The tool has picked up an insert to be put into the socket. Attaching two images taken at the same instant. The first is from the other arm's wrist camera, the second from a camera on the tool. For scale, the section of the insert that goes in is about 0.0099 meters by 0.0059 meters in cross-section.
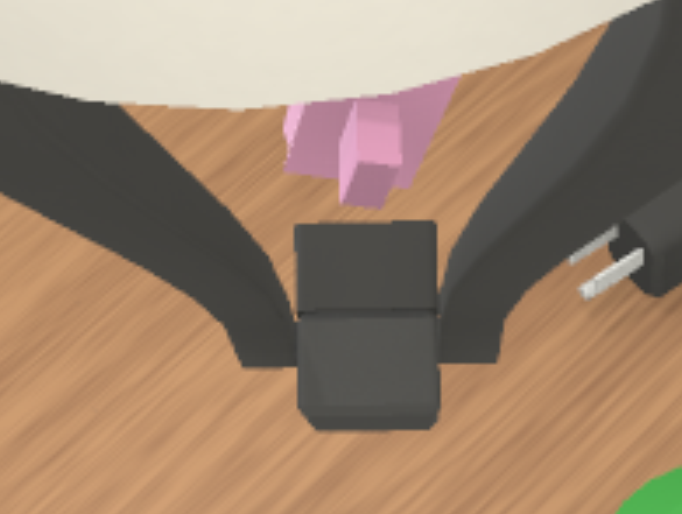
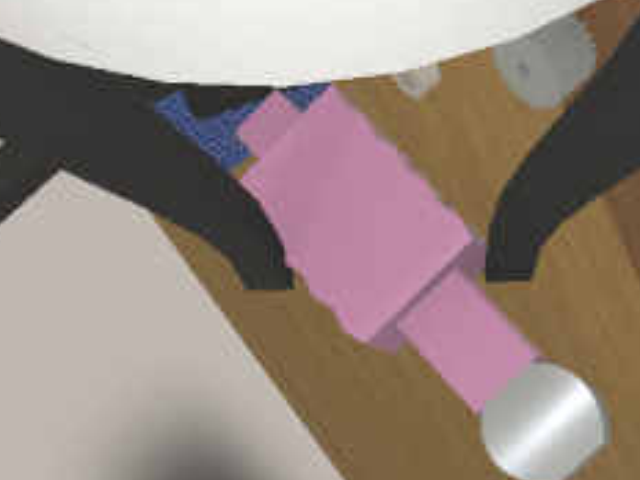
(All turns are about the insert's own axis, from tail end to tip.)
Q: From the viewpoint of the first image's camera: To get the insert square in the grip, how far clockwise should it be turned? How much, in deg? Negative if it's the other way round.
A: -18
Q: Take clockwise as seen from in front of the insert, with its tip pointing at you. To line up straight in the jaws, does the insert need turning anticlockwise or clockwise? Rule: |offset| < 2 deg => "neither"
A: anticlockwise
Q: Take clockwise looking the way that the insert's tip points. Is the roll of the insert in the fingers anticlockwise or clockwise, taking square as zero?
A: anticlockwise
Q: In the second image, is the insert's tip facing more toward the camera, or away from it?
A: away
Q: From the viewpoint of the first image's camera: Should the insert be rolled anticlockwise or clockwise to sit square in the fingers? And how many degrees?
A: 18 deg anticlockwise
